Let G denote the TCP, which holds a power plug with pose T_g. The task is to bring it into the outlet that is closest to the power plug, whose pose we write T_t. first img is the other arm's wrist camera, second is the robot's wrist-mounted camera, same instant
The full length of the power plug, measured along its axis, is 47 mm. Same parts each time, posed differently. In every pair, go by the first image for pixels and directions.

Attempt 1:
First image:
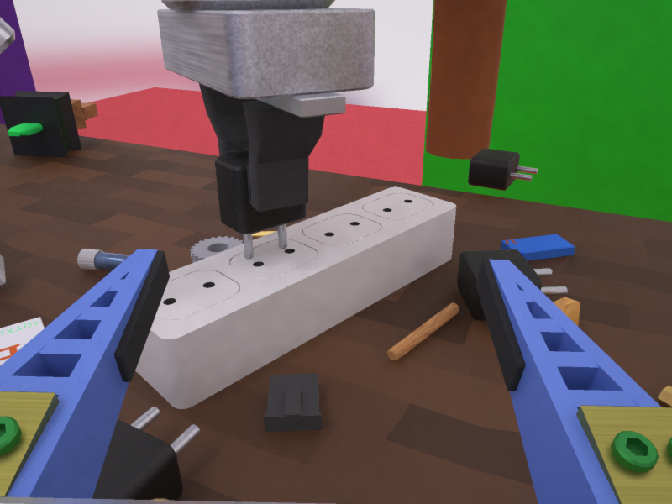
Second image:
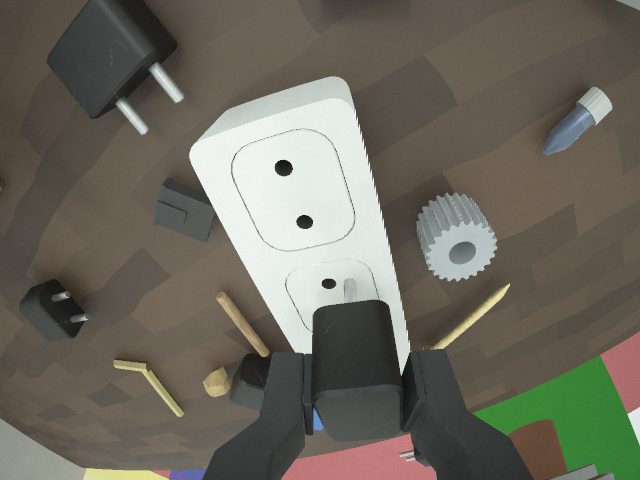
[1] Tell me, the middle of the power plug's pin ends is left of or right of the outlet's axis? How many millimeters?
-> 3.6 mm left
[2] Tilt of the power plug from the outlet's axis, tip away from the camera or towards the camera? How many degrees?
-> 2° towards
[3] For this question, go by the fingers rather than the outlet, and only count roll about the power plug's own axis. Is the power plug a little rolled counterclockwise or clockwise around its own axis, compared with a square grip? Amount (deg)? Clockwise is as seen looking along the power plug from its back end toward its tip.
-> 10° counterclockwise
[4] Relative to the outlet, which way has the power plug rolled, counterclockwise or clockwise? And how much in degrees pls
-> 7° clockwise
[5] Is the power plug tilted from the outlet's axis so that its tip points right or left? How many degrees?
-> 1° left
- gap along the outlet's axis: 0.5 mm

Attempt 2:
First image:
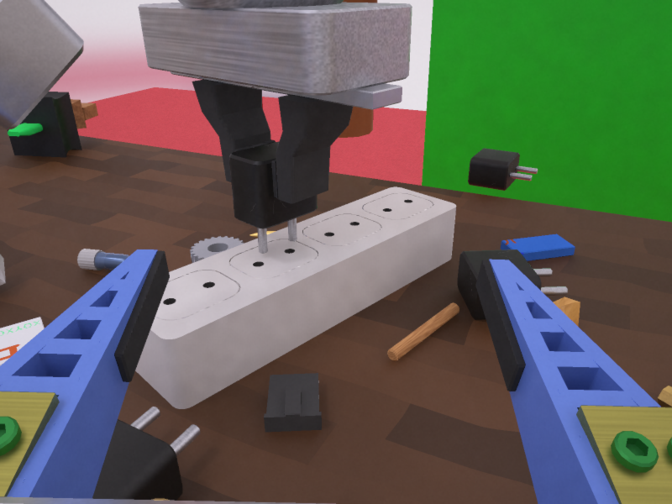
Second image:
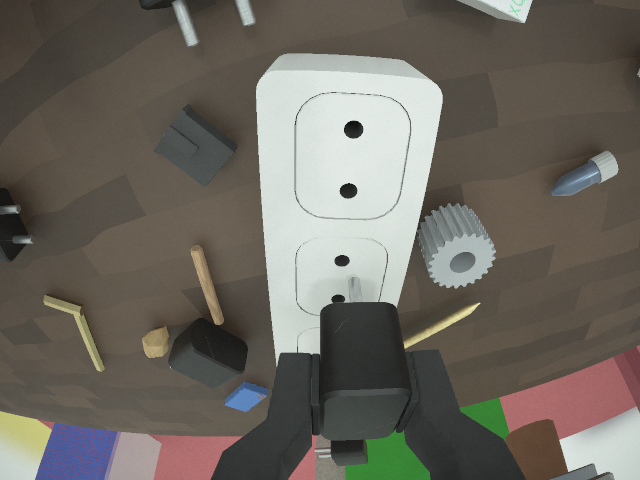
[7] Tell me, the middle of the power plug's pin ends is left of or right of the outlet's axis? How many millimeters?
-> 2.3 mm right
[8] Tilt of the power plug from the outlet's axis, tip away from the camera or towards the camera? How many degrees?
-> 1° towards
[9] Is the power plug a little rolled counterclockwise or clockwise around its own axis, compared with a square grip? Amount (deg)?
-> 0°
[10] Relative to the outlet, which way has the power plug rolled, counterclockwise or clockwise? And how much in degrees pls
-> 2° counterclockwise
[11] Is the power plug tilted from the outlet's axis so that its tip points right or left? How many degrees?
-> 1° left
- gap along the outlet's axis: 2.1 mm
